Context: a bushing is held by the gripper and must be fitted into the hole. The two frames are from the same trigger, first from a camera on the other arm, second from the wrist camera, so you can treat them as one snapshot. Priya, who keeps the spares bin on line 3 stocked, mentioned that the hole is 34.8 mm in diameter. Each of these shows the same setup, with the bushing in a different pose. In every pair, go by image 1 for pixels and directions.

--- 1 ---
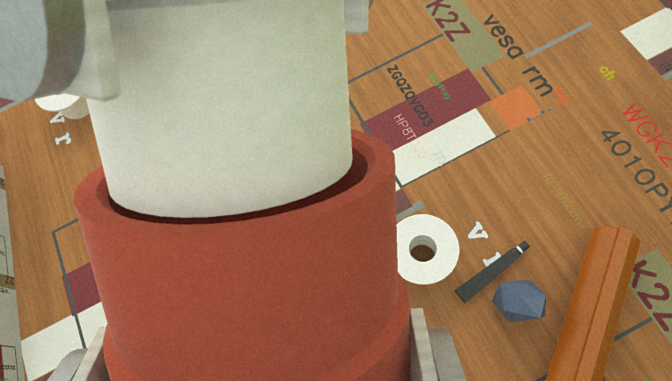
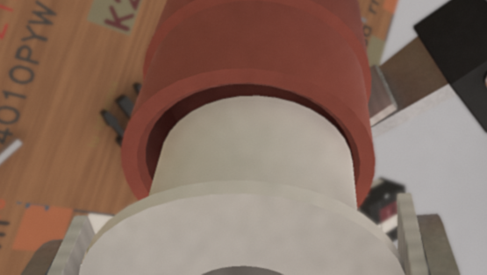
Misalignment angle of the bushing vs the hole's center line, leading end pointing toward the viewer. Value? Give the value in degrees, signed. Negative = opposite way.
0

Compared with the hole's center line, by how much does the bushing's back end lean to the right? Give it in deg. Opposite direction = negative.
0

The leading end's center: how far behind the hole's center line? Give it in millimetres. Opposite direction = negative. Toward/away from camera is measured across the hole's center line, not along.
-0.9
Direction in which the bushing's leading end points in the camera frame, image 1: [0.06, 0.93, 0.37]

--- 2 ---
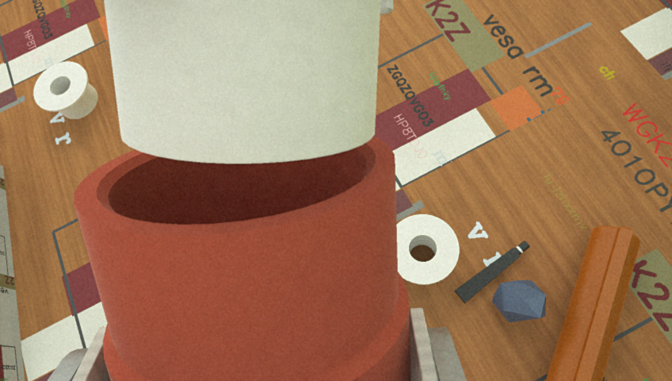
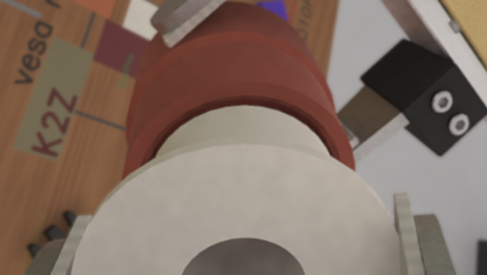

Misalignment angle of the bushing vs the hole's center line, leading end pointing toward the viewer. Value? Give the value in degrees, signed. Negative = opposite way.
1

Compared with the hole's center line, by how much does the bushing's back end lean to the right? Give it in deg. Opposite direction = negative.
5

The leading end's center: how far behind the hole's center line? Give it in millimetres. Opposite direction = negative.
-2.2
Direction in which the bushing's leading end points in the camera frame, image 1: [-0.02, 0.94, 0.34]

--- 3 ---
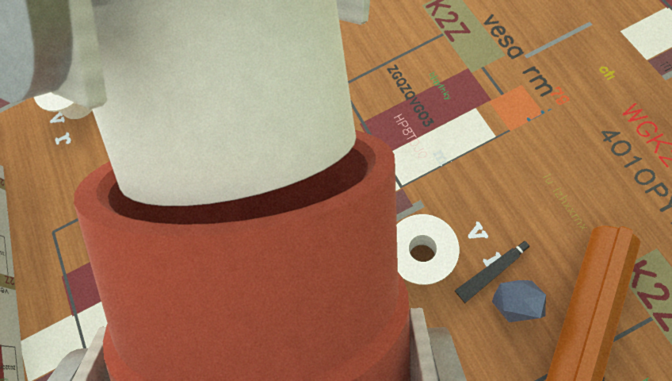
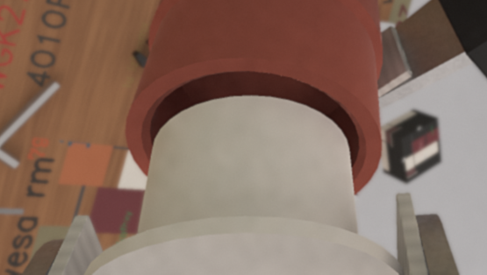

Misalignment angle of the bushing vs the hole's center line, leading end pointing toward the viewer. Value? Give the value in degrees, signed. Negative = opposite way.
0

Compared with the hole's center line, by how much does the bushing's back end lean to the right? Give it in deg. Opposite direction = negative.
-5

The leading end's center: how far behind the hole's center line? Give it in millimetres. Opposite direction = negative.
0.2
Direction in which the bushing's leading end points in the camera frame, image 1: [0.15, 0.91, 0.39]

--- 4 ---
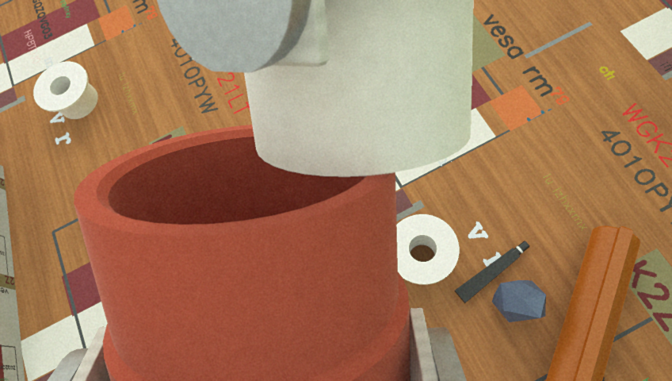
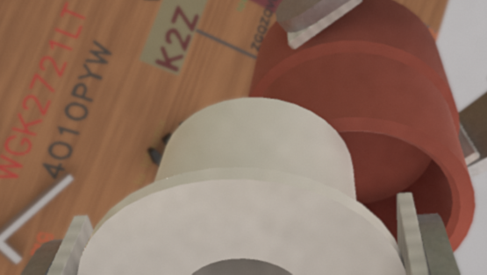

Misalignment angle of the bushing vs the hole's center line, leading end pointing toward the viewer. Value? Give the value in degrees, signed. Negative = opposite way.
-2

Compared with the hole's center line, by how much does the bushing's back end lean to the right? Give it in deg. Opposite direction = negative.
-1

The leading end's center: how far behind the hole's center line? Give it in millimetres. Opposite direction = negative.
6.5
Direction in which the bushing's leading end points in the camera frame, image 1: [0.08, 0.91, 0.40]
